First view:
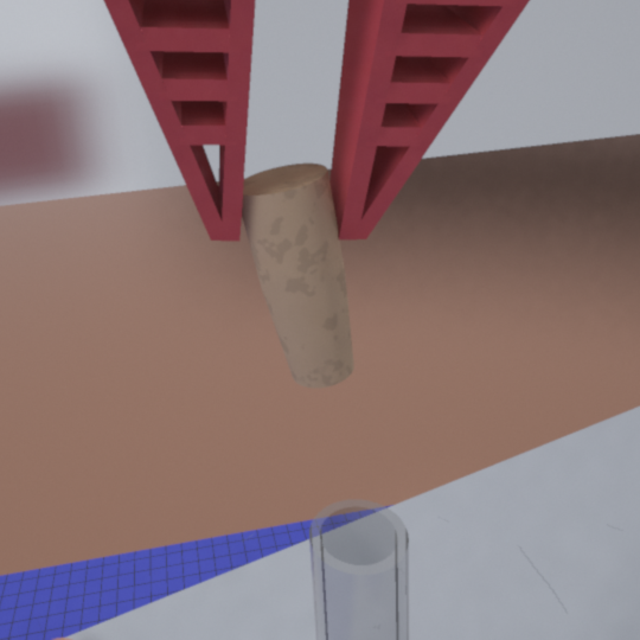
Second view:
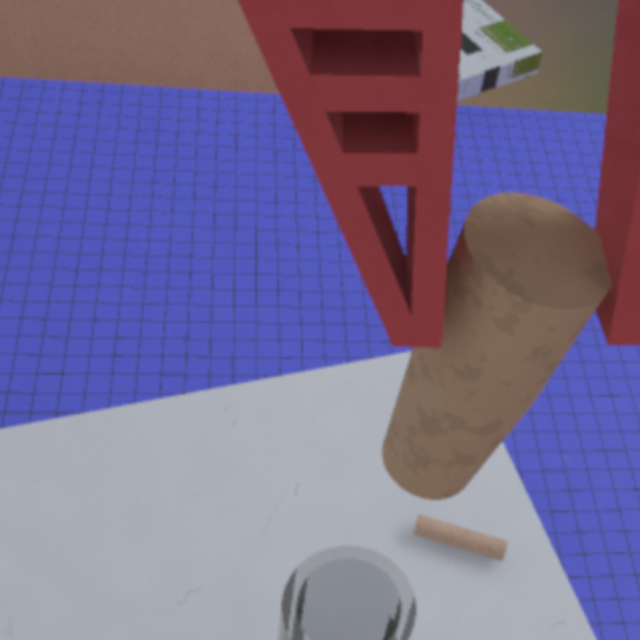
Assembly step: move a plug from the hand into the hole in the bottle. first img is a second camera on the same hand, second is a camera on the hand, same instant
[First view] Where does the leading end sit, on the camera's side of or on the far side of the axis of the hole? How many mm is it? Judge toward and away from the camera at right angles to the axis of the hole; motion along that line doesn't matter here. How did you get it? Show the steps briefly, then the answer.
The first view: leading end at (322, 369), hole at (358, 534)
The second view: leading end at (427, 459), hole at (349, 605)
Let g be the gap along the axis, d the offset away from the first view's camera, and s the offset to the right in the first view
s ≈ -5.1 mm
In the first view it looks 25.6 mm out along the axis: 0.73 g + 0.69 d + 0.02 s = 25.6
In the second view it looks 17.6 mm out along the axis: 0.45 g - 0.89 d = 17.6
Solving: g = 36.5 mm, d = -1.3 mm
Final answer: Camera's side, 1.3 mm
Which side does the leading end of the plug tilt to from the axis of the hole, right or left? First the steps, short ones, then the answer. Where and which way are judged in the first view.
Leading end at (322, 369)
30 mm back along its center line: (287, 209)
If it were straight, that would be at (314, 204)
The difference has a component of 26.9 px left
At about 6.26 px/mm, that's 26.9 / 6.26 = 4.3 mm
Its back end leans asin(4.3 / 30) = 8° that way, so its leading end points right
Final answer: Right
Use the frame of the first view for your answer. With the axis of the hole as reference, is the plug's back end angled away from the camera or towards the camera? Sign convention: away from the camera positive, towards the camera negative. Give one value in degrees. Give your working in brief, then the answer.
Leading end at (322, 369)
30 mm back along its center line: (287, 209)
If it were straight, that would be at (314, 204)
The difference has a component of 2.1 px towards the camera
At about 1.83 px/mm, that's 2.1 / 1.83 = 1.1 mm
Its back end leans asin(1.1 / 30) = 2° that way, so its leading end points away from the camera
Final answer: -2
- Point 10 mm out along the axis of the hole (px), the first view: (356, 491)
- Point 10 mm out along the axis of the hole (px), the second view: (357, 570)
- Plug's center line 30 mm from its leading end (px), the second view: (519, 286)
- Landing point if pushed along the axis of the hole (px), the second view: (387, 605)
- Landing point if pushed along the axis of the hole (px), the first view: (331, 538)
